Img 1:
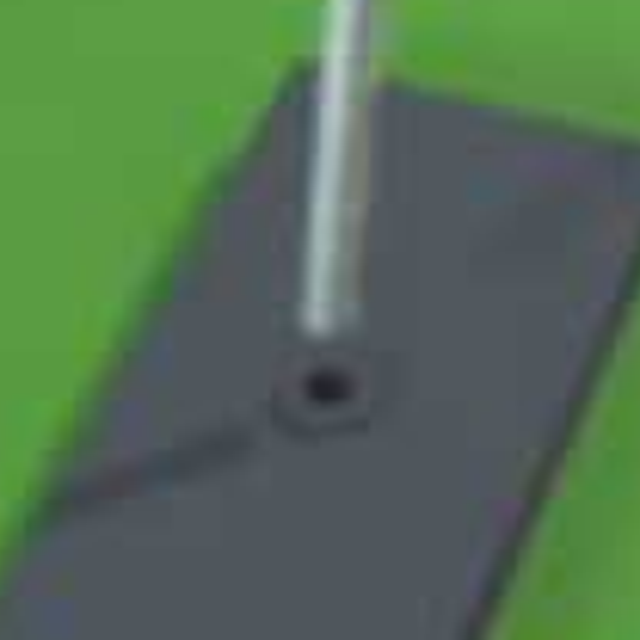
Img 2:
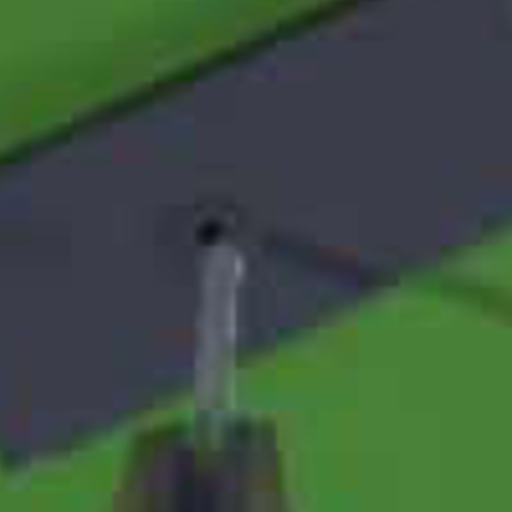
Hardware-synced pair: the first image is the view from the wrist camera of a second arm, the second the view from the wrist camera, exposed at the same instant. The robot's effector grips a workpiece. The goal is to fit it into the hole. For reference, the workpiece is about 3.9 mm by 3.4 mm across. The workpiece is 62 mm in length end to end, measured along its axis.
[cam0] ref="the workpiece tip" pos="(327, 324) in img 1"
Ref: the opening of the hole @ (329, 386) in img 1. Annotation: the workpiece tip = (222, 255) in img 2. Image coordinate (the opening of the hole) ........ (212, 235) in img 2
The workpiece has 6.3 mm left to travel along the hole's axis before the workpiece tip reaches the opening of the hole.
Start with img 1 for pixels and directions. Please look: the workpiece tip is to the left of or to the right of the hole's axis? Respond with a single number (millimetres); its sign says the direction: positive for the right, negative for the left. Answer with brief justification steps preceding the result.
Tip at (327, 324), hole at (329, 386)
Gap along the axis ≈ 6.3 mm
Pushed straight in, it lands at (331, 379)
Its miss has a component of 3.1 px to the right
Scale that way ≈ 12.98 px/mm
Offset = 3.1 / 12.98 = 0.2 mm
Answer: 0.2
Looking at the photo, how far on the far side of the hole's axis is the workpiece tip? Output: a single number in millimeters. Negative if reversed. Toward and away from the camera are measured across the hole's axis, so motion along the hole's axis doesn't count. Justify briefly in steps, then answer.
Img 1: tip at (327, 324), hole at (329, 386)
Img 2: tip at (222, 255), hole at (212, 235)
Let g be the gap along the axis, d the offset away from img 1's camera, and s the offset to the right in img 1
s ≈ 0.2 mm
In img 1 it looks 4.7 mm out along the axis: 0.65 g + 0.76 d = 4.7
In img 2 it looks -0.8 mm across the axis (right is positive): -0.99 d - 0.11 s = -0.8
Solving: g = 6.3 mm, d = 0.8 mm
Answer: 0.8
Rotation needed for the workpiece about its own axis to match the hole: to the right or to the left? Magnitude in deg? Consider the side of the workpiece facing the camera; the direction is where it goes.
Unclear from this view: probably between 9° right and 46° right. A closer look or another angle would help.
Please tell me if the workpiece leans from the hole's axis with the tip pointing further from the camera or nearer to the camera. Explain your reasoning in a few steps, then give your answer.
Tip at (327, 324)
20 mm back along its center line: (349, 84)
If it were straight, that would be at (314, 134)
The difference has a component of 58.3 px further from the camera
At about 10.04 px/mm, that's 58.3 / 10.04 = 5.8 mm
Its rear end leans asin(5.8 / 20) = 17° that way, so its tip points nearer to the camera
Answer: nearer
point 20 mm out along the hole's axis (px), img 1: (316, 205)
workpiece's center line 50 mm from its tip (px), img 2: (208, 491)
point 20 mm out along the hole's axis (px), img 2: (263, 289)
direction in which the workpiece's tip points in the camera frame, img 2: [-0.06, -0.47, 0.88]
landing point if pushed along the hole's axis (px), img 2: (207, 239)
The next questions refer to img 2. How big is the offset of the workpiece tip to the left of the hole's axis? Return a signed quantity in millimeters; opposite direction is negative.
0.7
